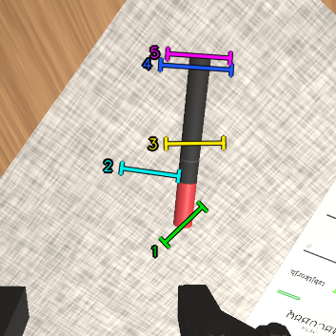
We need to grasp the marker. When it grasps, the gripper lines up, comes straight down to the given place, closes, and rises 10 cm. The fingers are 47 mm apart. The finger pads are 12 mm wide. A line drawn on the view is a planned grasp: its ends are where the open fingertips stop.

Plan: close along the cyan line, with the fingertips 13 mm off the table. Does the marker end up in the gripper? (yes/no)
no
